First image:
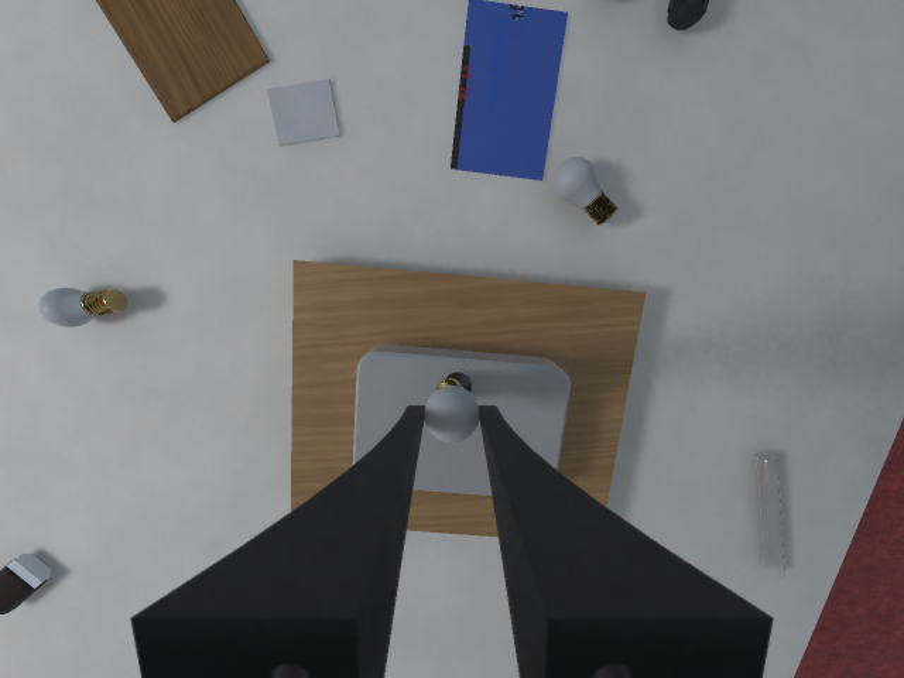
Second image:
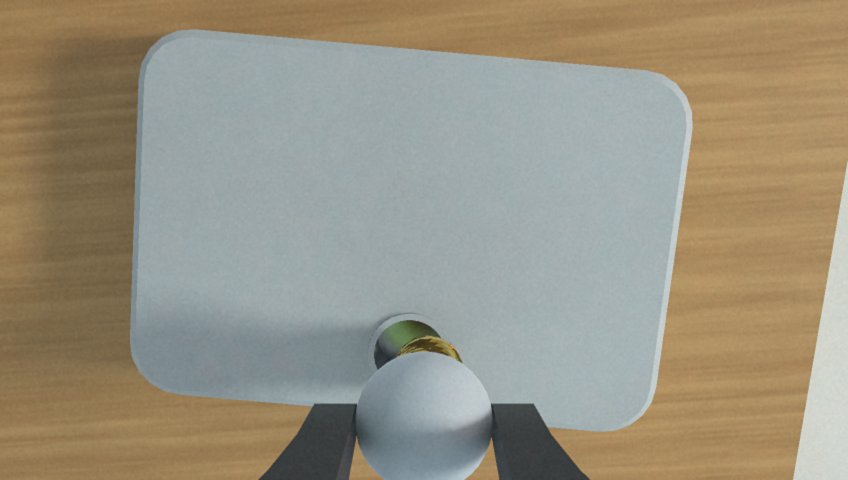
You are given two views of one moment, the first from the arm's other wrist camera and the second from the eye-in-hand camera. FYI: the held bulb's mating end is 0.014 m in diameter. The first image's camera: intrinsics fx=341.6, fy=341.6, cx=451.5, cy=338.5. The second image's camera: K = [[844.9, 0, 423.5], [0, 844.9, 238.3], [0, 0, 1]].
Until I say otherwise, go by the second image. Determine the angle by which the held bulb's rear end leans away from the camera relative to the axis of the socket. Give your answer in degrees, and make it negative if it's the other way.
0
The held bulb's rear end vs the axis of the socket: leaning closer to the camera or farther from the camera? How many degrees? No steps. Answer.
0°
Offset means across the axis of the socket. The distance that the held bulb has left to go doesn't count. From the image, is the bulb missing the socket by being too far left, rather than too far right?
No
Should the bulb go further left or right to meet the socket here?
left
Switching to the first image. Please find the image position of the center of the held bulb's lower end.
(449, 390)
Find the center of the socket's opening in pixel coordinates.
(457, 386)
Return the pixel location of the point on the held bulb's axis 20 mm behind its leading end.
(451, 405)
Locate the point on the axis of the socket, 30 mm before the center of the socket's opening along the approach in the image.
(459, 407)
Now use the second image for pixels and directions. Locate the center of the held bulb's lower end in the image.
(429, 368)
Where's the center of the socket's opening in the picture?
(409, 354)
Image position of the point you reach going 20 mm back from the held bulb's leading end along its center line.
(425, 402)
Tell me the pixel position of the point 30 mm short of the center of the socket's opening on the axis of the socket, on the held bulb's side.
(405, 406)
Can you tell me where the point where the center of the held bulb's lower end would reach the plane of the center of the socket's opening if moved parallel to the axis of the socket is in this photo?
(429, 355)
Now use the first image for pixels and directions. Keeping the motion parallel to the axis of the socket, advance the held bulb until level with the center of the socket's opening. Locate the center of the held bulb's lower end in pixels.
(449, 385)
